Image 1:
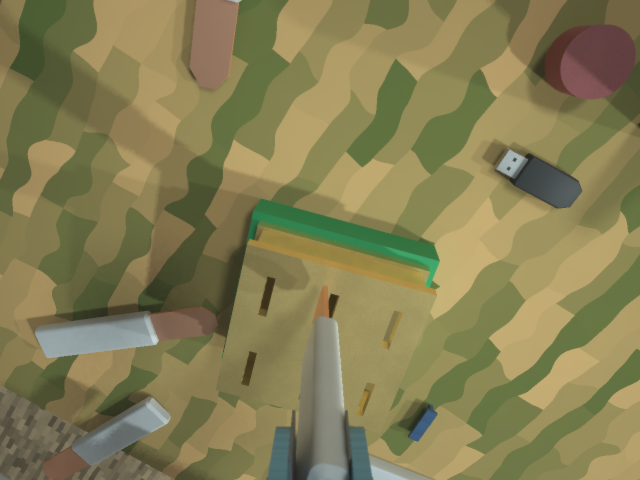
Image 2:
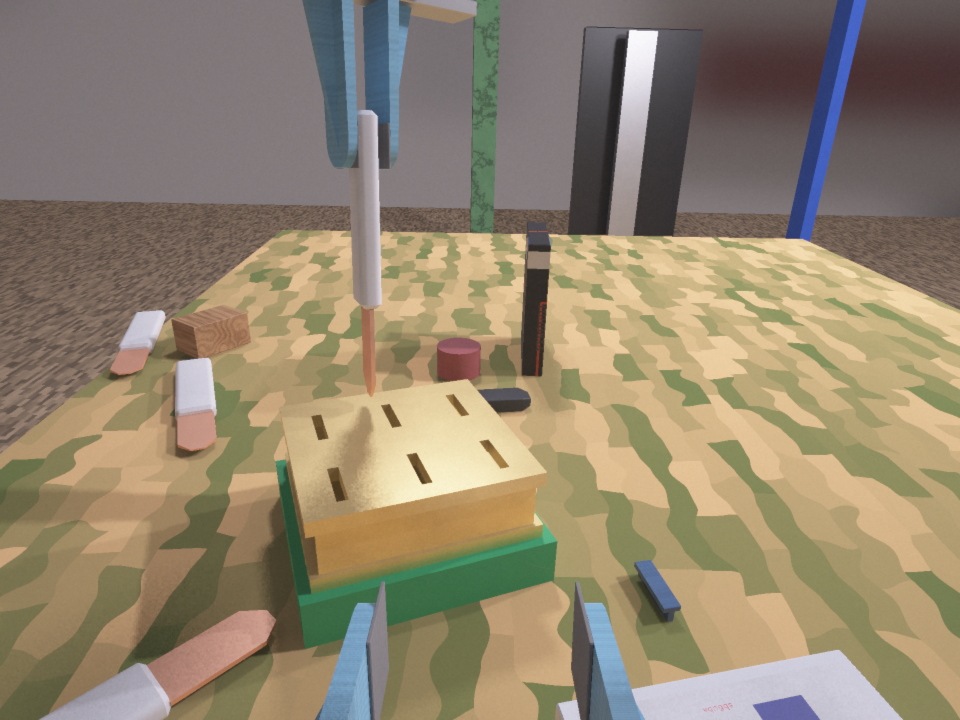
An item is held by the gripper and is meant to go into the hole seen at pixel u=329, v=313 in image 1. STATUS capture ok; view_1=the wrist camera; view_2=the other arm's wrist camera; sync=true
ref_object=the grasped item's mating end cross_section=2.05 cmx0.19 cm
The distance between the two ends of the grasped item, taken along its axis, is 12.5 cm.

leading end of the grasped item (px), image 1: (319, 298)
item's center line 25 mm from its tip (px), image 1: (319, 321)
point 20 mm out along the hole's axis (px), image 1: (326, 336)
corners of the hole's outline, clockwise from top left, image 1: (330, 293), (339, 295), (327, 333), (319, 331)
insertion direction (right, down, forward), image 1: [0.08, -0.39, 0.92]
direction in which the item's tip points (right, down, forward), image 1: [0.00, -0.28, 0.96]
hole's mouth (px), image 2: (391, 415)
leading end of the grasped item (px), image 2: (369, 394)
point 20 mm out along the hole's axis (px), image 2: (389, 376)
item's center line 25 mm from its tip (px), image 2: (368, 343)
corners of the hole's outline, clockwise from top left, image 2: (380, 405), (389, 403), (402, 426), (392, 427)
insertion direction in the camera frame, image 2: [-0.02, 0.92, 0.40]
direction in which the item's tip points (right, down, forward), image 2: [-0.02, 0.96, 0.27]
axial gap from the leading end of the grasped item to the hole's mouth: 6.8 mm
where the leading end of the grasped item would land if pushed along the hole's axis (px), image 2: (370, 407)
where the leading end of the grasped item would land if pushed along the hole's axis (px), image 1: (320, 291)

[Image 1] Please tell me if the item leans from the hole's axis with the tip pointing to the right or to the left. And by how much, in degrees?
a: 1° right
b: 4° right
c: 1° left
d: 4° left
d

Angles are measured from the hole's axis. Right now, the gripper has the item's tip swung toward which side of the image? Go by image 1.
Left

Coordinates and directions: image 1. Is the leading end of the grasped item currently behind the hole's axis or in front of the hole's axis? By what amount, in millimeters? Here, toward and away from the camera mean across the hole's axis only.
12.0 mm in front

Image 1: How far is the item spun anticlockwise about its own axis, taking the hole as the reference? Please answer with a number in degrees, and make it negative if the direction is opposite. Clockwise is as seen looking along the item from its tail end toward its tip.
-1

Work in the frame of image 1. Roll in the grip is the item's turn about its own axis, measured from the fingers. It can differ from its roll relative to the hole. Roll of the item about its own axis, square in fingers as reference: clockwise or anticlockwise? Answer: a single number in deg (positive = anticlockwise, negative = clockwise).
-15

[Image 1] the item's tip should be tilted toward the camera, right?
yes

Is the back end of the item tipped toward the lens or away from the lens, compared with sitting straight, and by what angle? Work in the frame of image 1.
Toward the lens, 7°

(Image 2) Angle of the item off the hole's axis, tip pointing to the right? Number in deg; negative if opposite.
-1

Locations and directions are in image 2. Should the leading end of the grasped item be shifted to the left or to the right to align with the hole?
right
